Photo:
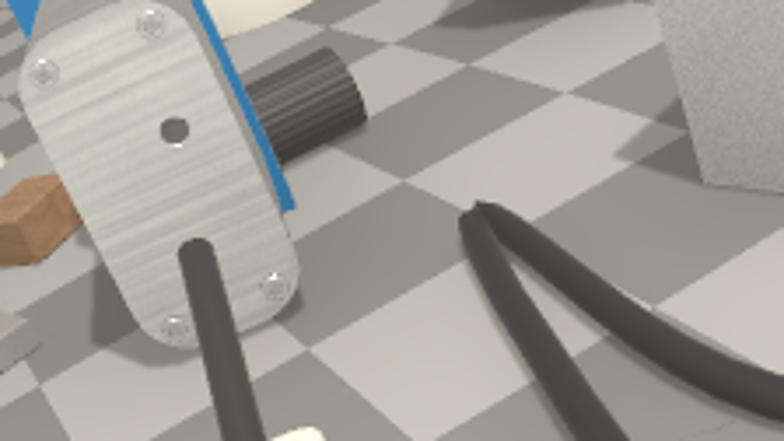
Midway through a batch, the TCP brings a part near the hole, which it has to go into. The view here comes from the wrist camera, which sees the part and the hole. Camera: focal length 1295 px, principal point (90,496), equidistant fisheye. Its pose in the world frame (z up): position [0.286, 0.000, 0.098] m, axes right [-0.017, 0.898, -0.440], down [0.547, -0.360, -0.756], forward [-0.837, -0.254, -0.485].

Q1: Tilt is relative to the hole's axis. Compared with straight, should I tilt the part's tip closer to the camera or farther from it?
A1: Farther from the camera.

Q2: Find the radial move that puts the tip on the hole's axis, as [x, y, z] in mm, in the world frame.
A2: [0.0, -2.0, -5.2]

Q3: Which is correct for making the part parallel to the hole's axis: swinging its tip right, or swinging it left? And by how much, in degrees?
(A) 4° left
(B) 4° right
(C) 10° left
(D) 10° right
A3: B

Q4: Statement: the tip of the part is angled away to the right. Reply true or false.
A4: false

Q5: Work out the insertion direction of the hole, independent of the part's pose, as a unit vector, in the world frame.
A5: [-1.00, 0.00, 0.00]

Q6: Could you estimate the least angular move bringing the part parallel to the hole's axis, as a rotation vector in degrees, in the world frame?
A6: [0, -16, 0]

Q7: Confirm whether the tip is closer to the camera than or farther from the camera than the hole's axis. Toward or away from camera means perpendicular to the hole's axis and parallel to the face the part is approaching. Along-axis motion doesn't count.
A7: closer

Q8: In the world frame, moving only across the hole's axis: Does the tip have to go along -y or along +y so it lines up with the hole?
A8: -y

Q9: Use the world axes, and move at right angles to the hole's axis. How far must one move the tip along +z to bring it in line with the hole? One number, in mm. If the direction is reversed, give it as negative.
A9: -5.2

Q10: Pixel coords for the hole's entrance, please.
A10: (174,131)

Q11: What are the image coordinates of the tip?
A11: (195,250)

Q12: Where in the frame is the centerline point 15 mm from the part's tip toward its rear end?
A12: (218,337)

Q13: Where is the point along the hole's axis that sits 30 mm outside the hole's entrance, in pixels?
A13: (183,195)

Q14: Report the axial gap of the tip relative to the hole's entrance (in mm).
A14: 64.0

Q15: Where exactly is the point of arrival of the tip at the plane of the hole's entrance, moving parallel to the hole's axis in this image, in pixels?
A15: (172,97)

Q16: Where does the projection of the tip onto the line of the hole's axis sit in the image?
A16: (197,296)
